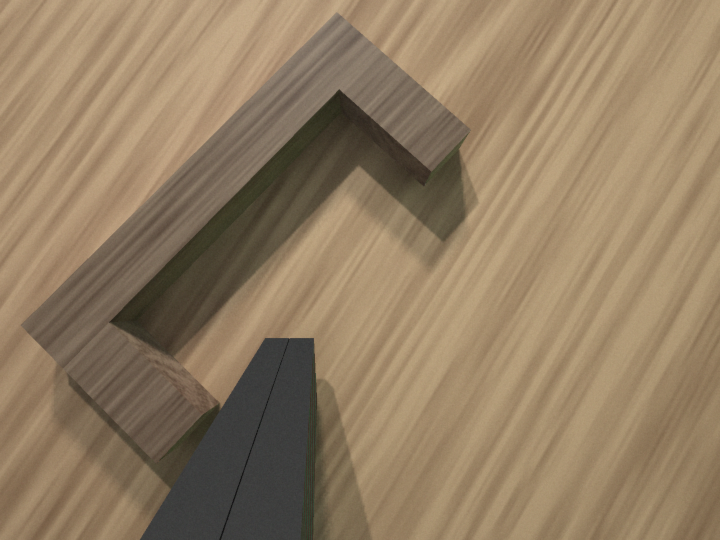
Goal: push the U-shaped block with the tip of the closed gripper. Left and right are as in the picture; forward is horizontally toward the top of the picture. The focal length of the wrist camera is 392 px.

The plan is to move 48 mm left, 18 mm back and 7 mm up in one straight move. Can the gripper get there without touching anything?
No

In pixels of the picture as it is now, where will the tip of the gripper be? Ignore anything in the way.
(69, 451)
